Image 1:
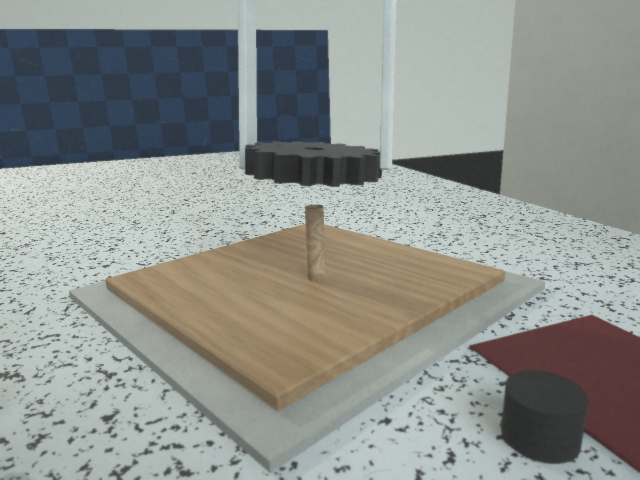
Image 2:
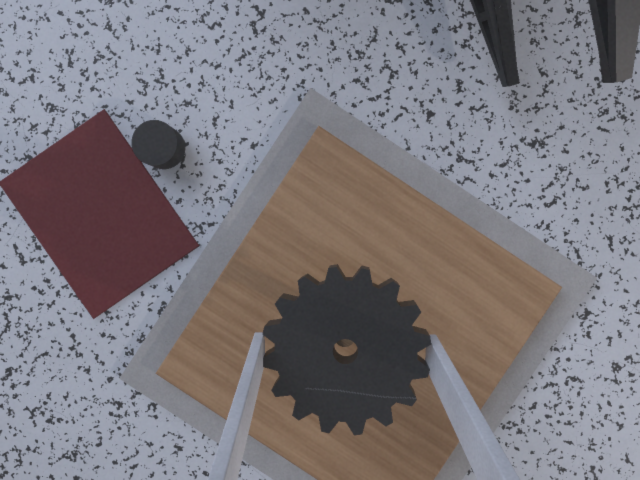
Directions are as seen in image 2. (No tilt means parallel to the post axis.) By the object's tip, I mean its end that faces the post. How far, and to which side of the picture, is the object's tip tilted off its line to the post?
4.2° to the right
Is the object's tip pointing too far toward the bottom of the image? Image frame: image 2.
No
